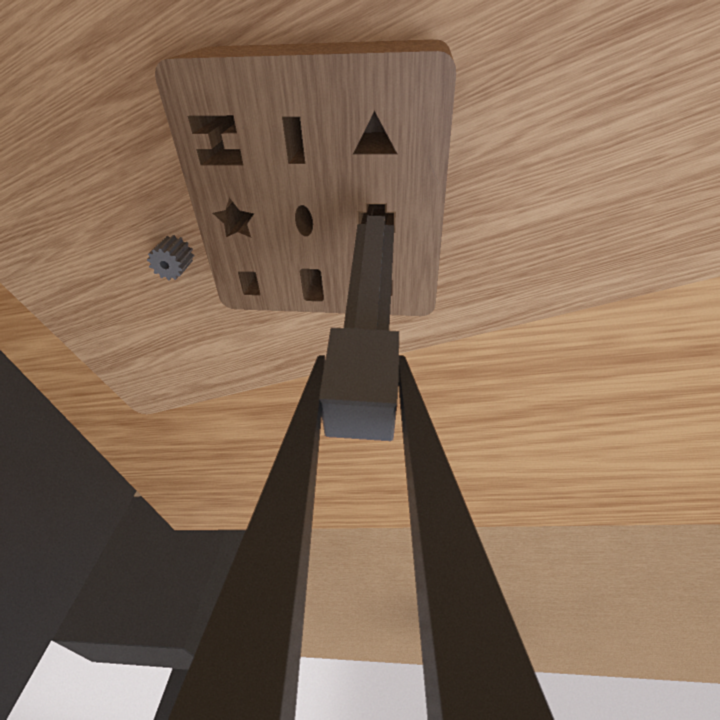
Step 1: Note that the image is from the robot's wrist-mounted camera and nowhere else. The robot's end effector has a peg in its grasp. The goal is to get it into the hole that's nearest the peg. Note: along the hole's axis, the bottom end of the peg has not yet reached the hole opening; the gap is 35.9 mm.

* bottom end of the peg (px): (375, 231)
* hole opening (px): (376, 222)
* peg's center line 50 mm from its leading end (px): (368, 308)
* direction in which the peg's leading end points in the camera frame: [0.08, -0.78, 0.62]
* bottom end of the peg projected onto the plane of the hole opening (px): (381, 202)
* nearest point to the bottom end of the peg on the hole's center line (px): (369, 252)

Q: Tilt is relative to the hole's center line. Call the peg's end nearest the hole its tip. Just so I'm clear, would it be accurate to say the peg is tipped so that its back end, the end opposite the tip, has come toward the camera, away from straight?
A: No

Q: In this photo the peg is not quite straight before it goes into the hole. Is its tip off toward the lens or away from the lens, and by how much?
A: Toward the lens, 10.7°

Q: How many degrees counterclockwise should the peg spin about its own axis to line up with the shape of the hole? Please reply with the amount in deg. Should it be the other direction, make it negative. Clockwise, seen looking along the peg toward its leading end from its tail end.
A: 2.8

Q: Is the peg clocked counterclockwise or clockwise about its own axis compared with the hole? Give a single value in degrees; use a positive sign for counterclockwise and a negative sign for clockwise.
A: -2.8

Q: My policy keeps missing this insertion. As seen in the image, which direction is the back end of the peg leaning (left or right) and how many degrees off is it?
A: Right, 3.9 degrees

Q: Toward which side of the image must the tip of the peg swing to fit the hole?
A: Right

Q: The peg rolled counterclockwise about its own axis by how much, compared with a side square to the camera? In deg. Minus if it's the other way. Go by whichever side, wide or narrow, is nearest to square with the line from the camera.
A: 3.1

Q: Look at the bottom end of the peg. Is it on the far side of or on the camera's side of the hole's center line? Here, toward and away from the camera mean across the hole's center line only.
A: camera's side

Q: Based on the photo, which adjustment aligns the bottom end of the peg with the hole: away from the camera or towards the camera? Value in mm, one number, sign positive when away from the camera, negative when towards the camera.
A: 11
